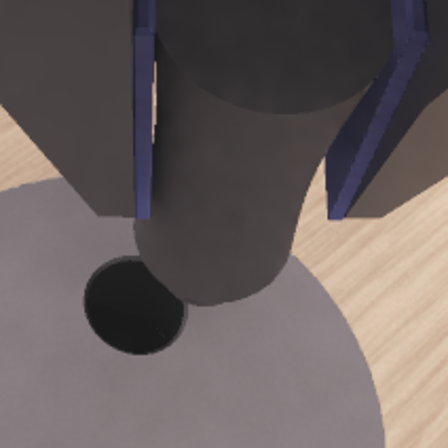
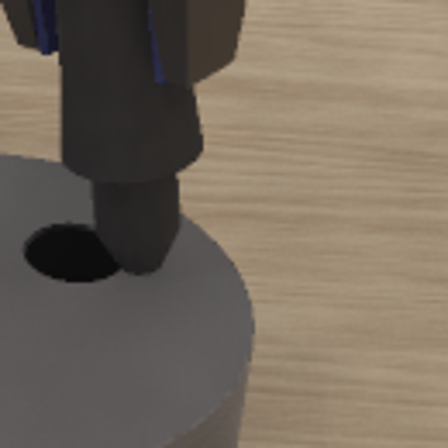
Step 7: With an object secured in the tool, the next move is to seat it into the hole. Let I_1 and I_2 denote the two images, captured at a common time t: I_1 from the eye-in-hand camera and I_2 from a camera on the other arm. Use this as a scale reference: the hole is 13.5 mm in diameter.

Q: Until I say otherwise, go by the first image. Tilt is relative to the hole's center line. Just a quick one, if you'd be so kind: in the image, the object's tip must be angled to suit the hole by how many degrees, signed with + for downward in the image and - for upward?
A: +3°
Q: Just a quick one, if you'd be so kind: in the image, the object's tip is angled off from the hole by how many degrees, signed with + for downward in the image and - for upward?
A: -3°
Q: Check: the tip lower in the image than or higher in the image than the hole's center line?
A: higher
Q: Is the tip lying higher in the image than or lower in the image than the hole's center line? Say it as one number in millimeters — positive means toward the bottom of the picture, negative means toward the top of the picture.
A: -4.1
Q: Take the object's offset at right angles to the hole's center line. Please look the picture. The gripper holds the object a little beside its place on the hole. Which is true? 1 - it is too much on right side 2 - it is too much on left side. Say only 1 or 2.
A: 1
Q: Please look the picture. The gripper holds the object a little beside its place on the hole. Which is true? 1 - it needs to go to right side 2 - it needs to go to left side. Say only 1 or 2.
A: 2
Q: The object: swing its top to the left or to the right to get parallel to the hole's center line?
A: right
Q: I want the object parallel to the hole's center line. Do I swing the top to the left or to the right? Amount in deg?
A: right, 10 degrees
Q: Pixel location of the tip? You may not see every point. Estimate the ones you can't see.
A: (199, 280)
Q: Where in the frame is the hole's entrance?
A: (136, 304)
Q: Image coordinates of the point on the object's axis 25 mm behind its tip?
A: (221, 201)
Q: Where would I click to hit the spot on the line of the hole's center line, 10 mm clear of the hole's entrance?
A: (153, 275)
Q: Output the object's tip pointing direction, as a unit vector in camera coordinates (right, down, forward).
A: [-0.07, 0.28, 0.96]
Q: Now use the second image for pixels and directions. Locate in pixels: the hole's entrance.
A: (74, 252)
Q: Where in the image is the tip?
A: (141, 264)
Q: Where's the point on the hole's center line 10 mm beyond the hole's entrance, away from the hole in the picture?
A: (80, 192)
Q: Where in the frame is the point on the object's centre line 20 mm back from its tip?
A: (130, 135)
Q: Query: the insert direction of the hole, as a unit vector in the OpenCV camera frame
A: [-0.07, 0.81, 0.58]
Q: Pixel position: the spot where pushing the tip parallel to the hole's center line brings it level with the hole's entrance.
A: (140, 267)
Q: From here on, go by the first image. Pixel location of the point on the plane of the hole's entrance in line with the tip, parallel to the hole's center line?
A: (197, 282)
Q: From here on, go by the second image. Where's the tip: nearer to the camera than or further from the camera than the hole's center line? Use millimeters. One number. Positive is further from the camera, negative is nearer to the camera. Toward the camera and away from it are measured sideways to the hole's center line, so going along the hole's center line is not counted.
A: -2.2
